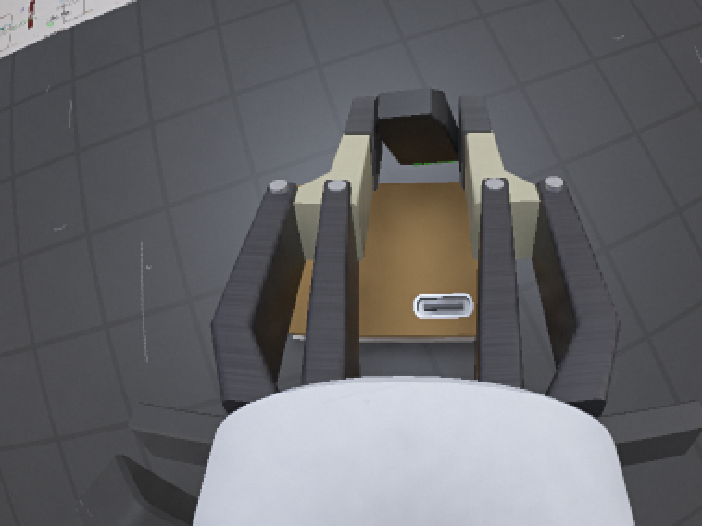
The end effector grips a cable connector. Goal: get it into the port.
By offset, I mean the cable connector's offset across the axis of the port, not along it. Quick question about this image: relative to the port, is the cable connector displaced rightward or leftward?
It's displaced leftward.
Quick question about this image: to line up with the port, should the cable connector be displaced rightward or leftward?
It should be displaced rightward.
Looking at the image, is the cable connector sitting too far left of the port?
Yes
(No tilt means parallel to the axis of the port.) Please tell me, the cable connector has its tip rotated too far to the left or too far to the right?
Too far to the right.
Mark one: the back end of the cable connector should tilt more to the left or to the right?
right
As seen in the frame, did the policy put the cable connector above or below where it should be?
Above
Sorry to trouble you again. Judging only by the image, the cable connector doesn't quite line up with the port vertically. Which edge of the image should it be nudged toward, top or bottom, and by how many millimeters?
Bottom, 54.5 mm
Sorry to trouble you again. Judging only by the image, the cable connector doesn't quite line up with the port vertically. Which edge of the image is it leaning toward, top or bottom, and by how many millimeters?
Top, 54.5 mm
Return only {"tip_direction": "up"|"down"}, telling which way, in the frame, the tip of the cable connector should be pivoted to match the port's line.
{"tip_direction": "down"}
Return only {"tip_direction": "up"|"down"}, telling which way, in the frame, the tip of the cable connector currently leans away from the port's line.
{"tip_direction": "up"}
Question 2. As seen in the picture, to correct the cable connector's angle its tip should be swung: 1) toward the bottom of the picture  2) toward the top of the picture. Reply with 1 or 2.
1
